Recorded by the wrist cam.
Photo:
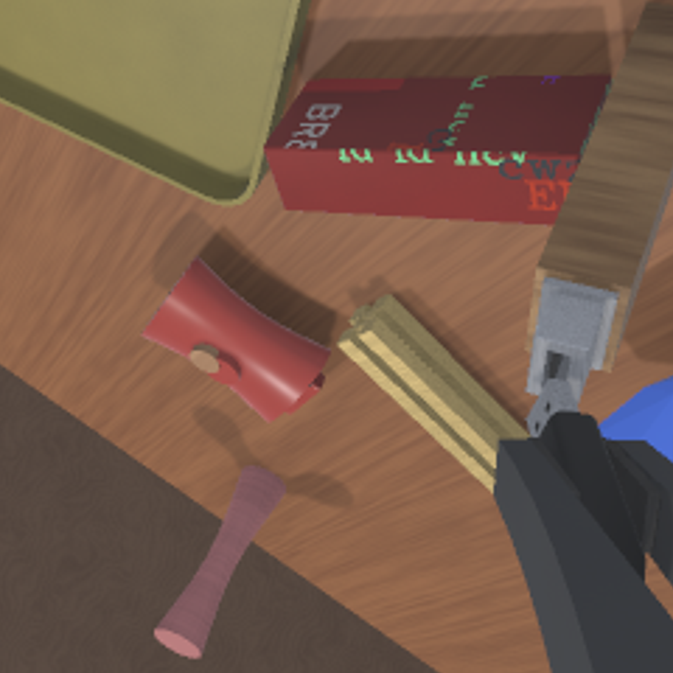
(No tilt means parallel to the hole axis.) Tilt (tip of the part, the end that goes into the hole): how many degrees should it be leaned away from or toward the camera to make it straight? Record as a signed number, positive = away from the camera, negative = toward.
-14°
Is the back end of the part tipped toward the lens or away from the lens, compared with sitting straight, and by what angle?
Toward the lens, 14°
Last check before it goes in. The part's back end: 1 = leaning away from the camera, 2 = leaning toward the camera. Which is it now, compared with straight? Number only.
2
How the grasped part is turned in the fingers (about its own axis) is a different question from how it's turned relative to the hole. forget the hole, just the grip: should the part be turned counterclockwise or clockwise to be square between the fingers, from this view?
counterclockwise
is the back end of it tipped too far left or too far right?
right
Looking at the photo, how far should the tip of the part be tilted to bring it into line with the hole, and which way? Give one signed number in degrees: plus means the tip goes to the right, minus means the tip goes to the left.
24°
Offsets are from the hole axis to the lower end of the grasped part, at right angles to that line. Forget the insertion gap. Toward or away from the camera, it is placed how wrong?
Too far away from the camera
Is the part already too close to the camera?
No
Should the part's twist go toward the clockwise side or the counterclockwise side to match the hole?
counterclockwise
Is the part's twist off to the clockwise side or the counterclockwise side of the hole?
clockwise
